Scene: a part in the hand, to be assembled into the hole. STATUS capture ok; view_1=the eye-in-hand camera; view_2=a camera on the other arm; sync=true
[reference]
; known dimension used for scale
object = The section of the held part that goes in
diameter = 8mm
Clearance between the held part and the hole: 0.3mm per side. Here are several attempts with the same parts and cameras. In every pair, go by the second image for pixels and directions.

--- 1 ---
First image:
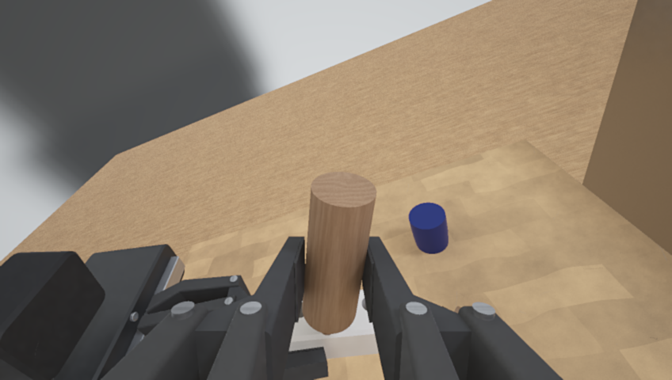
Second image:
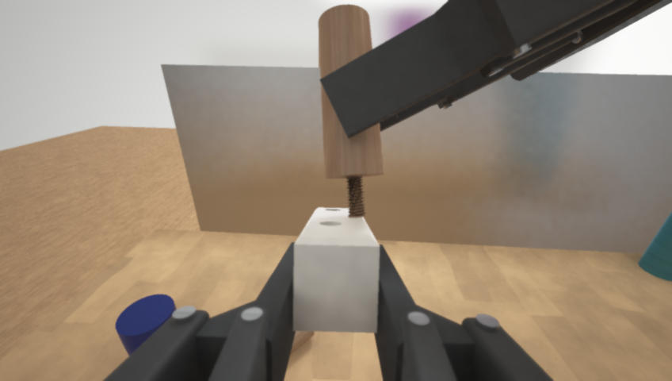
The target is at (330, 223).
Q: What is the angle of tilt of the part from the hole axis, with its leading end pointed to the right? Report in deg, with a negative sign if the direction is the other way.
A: 5
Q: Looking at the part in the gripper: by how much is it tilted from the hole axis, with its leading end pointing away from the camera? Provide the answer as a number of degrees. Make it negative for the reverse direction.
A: -4
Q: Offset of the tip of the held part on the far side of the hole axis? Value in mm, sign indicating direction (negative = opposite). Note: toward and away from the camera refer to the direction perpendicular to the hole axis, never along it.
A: 14
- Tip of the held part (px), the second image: (357, 216)
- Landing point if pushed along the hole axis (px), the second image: (357, 218)

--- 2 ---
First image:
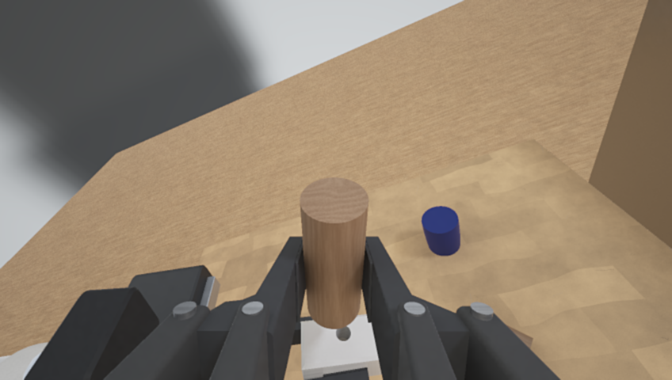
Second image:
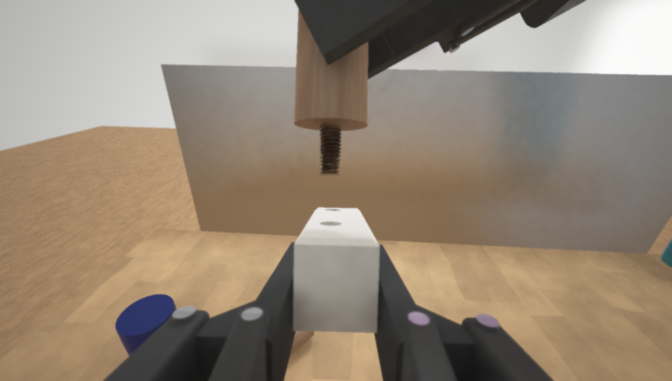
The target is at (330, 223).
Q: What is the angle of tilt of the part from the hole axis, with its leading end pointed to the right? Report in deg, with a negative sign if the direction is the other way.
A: 0
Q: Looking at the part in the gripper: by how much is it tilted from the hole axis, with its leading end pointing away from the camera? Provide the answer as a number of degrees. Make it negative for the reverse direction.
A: 0
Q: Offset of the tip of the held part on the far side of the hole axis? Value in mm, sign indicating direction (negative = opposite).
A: -5
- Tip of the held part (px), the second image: (329, 175)
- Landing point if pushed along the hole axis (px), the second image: (328, 226)

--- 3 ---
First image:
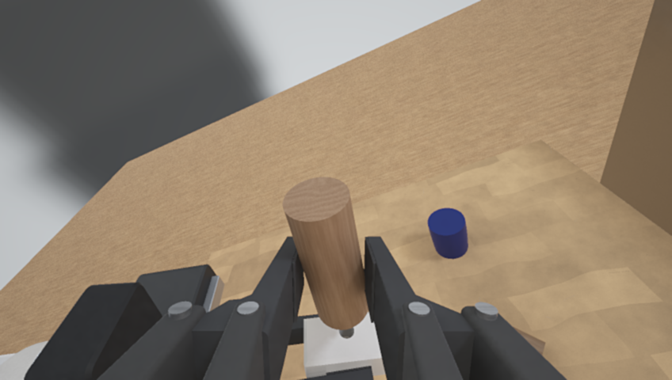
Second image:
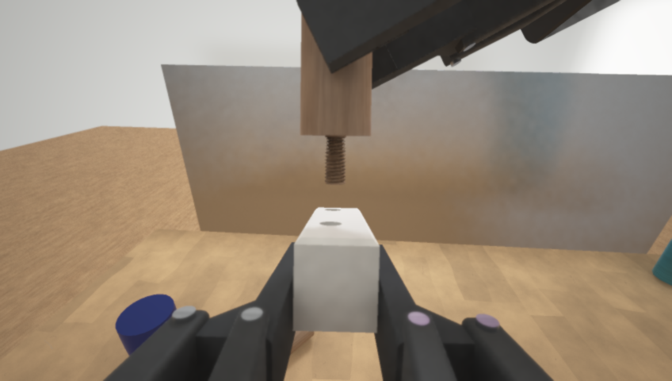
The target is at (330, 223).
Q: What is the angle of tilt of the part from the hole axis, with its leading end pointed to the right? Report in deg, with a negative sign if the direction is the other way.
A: 1
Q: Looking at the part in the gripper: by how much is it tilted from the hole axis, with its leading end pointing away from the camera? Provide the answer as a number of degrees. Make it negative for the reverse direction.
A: 7
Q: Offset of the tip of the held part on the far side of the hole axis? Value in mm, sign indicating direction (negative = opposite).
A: 0
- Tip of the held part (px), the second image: (335, 183)
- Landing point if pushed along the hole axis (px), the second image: (334, 223)

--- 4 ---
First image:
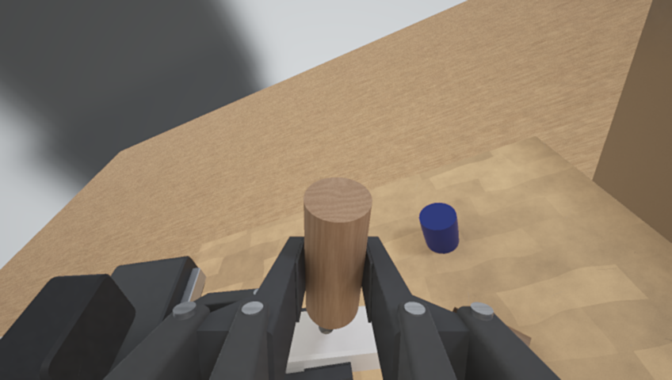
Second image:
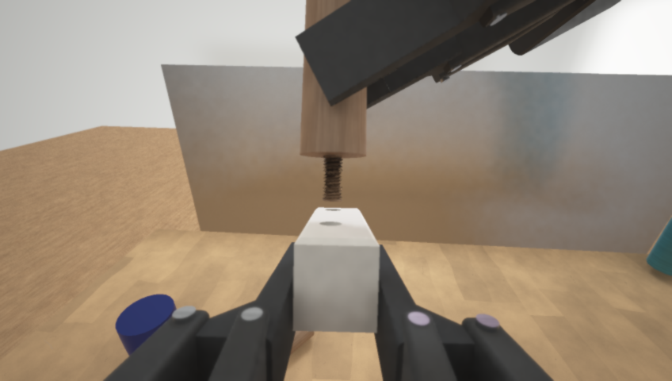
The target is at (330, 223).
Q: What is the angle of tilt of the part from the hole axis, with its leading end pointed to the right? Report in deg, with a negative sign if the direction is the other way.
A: 0
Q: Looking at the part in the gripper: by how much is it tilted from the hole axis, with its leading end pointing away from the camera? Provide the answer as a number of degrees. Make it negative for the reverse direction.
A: -2
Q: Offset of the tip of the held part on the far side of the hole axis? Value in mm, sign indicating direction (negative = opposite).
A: 3
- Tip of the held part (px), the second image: (332, 200)
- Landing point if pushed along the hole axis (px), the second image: (331, 222)

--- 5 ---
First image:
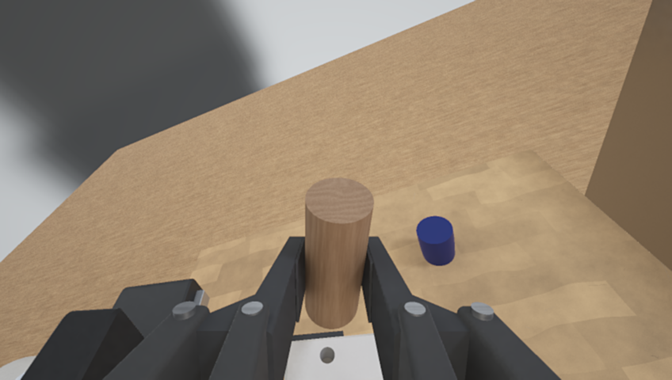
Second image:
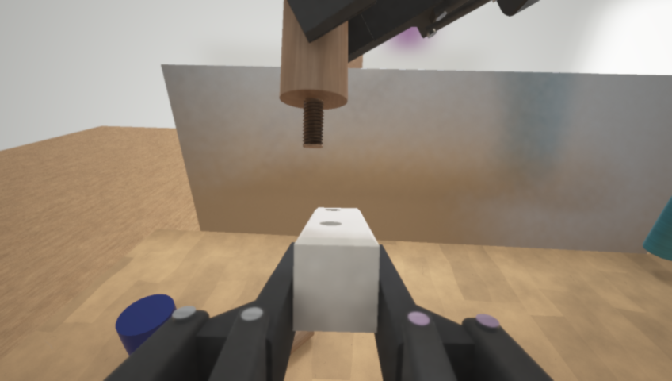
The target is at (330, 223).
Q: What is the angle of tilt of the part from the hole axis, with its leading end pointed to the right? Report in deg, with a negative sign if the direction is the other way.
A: 0
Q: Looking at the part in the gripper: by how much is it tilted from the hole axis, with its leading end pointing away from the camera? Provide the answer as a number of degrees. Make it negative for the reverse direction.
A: -2
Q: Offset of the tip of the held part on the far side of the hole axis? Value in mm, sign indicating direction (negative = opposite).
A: 3
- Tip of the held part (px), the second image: (312, 147)
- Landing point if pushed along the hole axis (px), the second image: (311, 222)

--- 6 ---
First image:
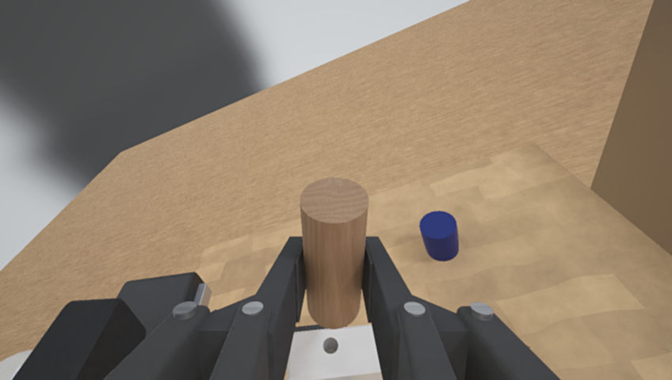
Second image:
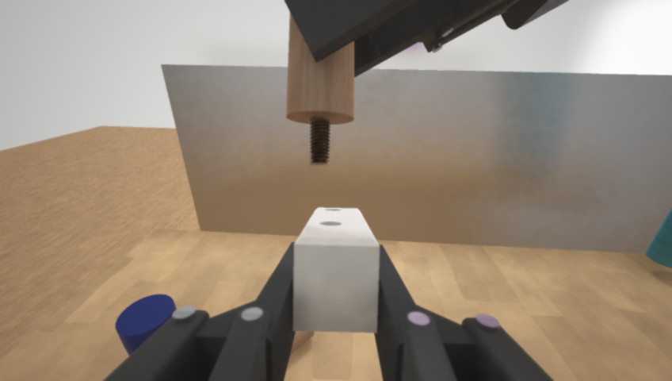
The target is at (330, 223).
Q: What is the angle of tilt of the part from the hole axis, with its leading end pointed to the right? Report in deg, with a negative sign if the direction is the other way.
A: 0
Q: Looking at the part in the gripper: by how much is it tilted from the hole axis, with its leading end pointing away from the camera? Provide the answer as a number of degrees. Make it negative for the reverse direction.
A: 0
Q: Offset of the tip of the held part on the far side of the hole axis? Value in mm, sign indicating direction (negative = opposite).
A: 2
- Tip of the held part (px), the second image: (319, 165)
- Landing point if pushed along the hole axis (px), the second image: (318, 222)
